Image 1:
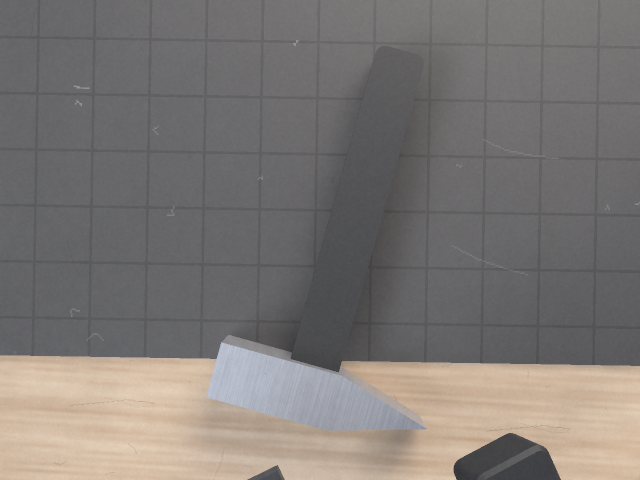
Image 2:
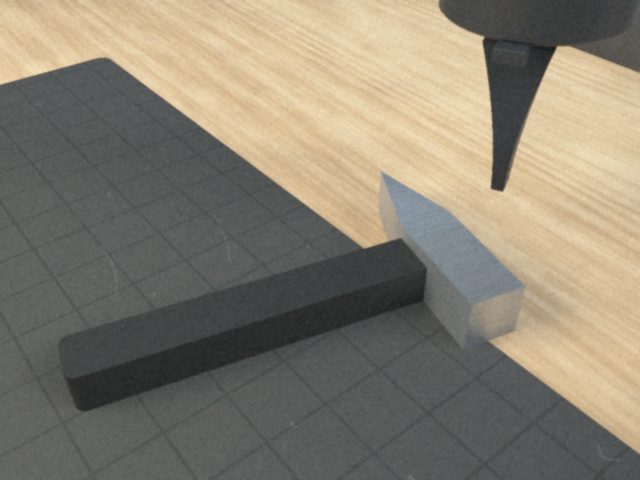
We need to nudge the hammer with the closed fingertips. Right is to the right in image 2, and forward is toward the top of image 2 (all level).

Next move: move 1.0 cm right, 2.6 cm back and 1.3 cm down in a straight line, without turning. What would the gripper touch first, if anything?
Nothing
